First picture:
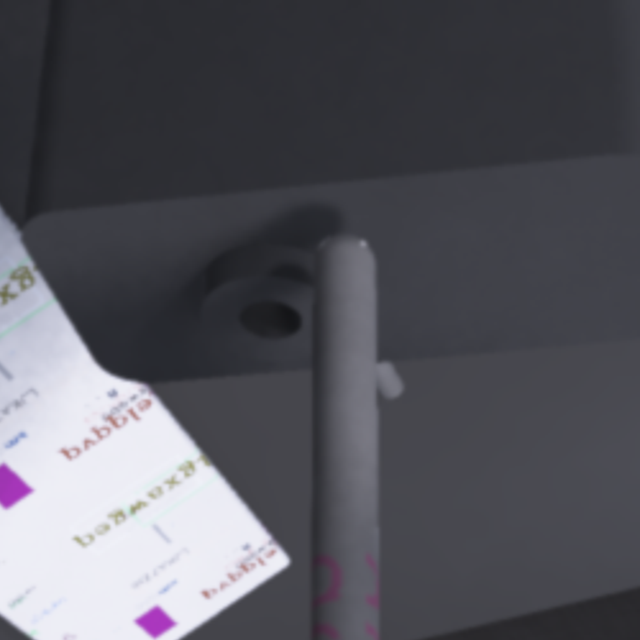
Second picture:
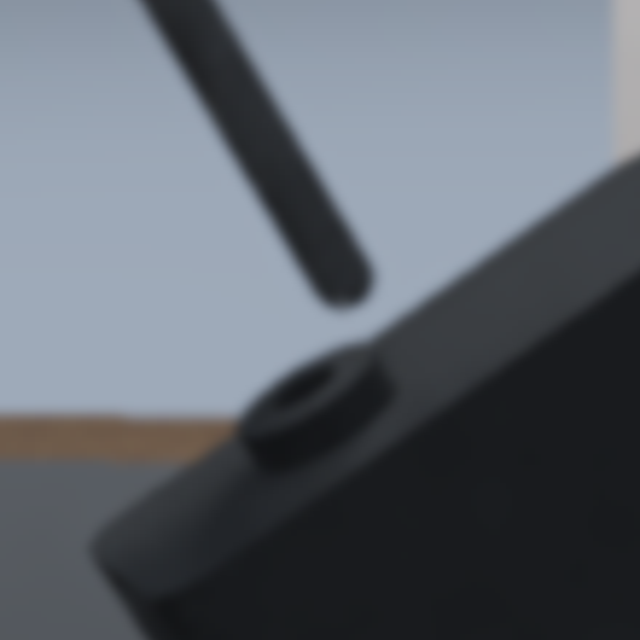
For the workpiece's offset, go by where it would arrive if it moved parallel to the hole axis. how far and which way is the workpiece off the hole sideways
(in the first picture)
5.3 mm right

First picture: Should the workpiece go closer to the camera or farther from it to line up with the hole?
Farther
